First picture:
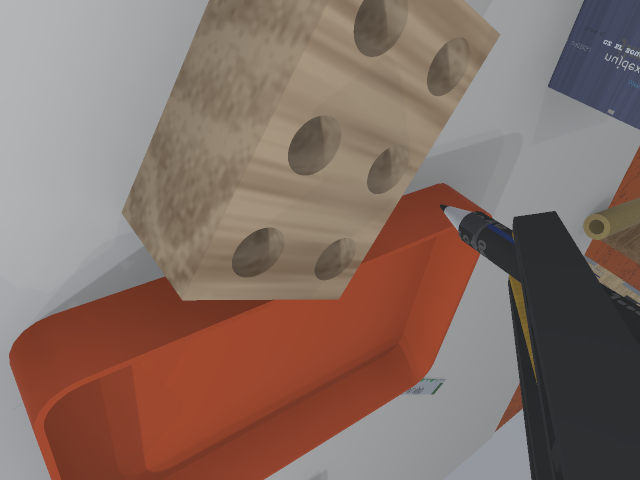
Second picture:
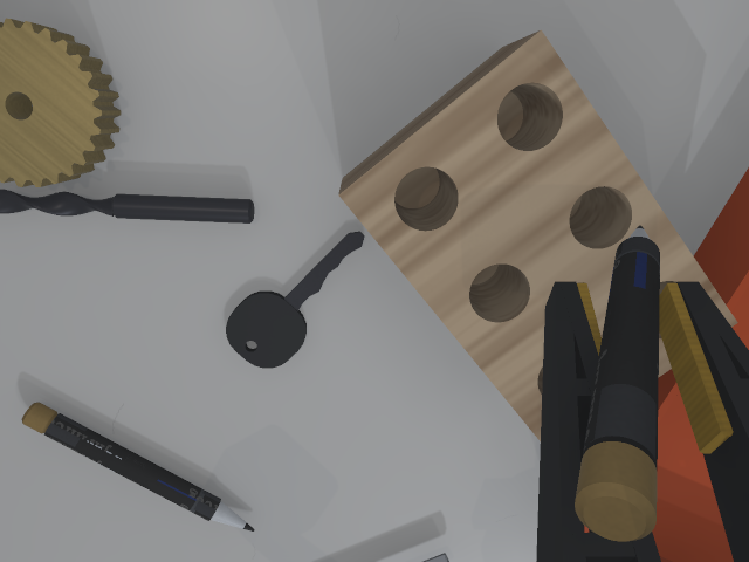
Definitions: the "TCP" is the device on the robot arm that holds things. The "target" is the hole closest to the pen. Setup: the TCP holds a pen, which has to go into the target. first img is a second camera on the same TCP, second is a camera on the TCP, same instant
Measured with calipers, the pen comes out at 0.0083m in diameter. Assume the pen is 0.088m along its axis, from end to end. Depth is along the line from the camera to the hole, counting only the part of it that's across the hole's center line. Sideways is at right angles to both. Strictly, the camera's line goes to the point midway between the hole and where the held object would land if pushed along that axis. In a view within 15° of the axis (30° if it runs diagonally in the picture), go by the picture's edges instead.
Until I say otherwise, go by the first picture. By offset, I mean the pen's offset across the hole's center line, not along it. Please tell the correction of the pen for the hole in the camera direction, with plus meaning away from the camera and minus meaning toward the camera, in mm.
-1.8 mm

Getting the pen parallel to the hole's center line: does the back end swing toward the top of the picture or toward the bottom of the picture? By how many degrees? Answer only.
1° down

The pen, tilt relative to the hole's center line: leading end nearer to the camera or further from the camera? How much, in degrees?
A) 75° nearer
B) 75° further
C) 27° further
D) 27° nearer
C
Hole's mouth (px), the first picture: (388, 170)
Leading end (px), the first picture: (440, 205)
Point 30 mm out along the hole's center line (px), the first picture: (466, 227)
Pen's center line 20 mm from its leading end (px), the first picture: (482, 233)
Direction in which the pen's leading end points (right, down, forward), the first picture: [-0.29, -0.38, 0.88]
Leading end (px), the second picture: (640, 226)
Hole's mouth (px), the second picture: (600, 218)
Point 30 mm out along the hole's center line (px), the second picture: (655, 242)
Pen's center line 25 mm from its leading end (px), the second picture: (636, 273)
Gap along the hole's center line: 19.5 mm
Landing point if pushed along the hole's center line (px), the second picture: (606, 213)
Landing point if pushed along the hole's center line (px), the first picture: (392, 170)

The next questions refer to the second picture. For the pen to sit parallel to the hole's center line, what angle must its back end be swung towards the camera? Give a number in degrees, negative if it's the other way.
-19

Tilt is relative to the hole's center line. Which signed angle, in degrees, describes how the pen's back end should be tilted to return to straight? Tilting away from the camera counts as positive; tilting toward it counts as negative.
+19°
